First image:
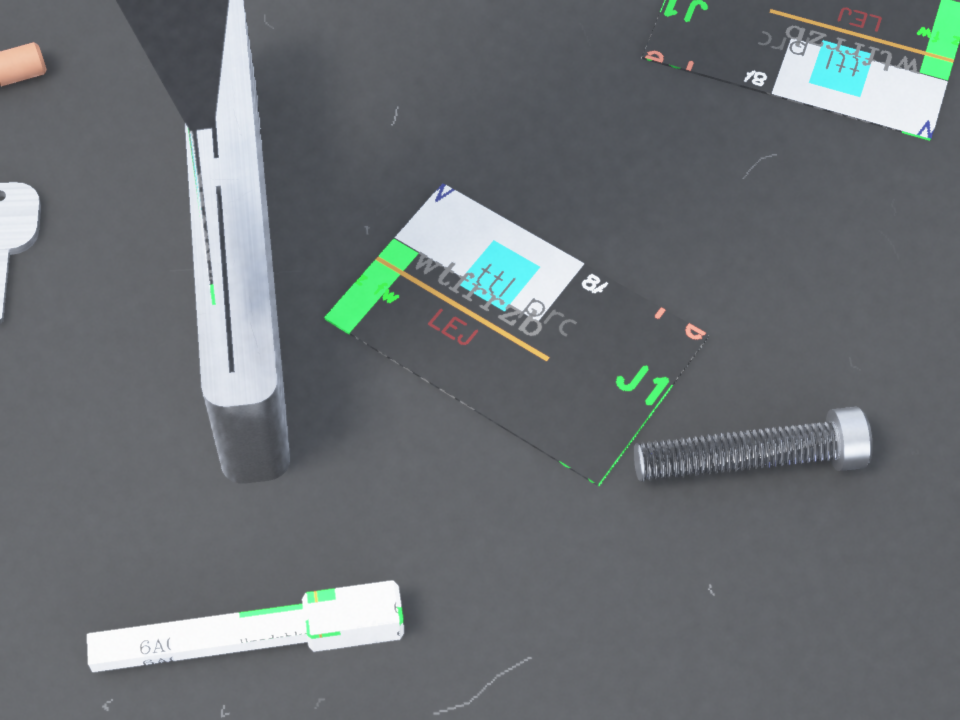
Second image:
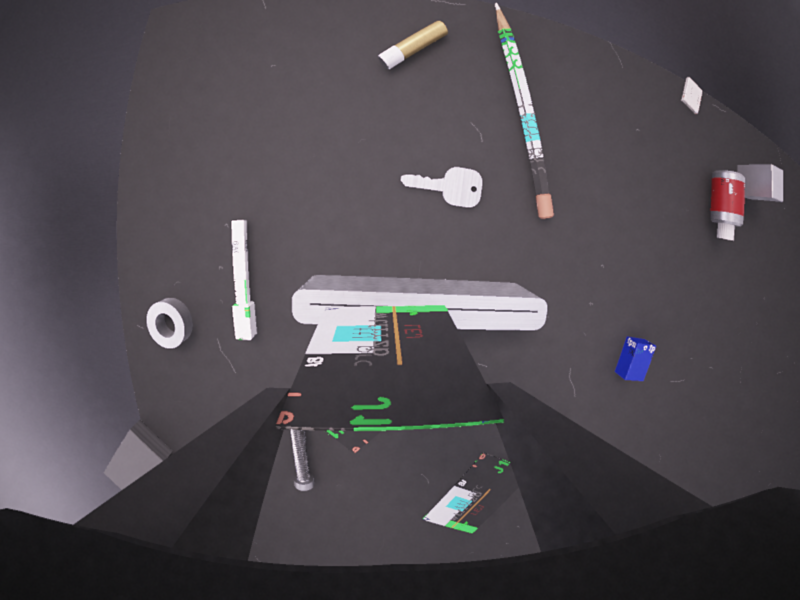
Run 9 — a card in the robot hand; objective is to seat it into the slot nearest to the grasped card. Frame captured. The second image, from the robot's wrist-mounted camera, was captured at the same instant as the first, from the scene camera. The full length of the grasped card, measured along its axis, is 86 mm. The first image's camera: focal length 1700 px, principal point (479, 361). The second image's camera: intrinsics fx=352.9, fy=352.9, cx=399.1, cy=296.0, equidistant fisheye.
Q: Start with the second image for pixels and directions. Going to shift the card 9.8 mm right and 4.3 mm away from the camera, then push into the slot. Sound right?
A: No. That move goes the wrong way. Tilt the card's back end 3° towards the camera, pivoting on its leading end. Roll it 3° clockwise, as seen from its back end. Shift the card 9.8 mm left and 4.3 mm away from the camera. Then push it straight in.
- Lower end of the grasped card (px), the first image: (201, 211)
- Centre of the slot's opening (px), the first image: (224, 275)
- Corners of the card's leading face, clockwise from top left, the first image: (187, 129), (191, 128), (215, 300), (211, 300)
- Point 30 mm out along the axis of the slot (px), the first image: (209, 201)
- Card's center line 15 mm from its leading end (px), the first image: (196, 172)
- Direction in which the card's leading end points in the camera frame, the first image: [-0.07, 0.53, 0.84]
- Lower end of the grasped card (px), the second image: (385, 307)
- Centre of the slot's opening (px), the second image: (364, 306)
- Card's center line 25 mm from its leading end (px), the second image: (386, 328)
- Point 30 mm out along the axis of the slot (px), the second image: (360, 326)
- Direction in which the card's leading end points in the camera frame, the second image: [-0.05, -0.30, 0.95]
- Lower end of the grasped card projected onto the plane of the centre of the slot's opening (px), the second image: (385, 299)
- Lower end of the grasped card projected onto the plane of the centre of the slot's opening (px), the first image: (207, 243)
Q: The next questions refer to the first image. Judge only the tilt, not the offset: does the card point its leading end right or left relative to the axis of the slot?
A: Left
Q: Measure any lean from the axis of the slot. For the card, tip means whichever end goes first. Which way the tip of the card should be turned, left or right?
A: It should be turned to the right.
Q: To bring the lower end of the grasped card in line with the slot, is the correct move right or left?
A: Right
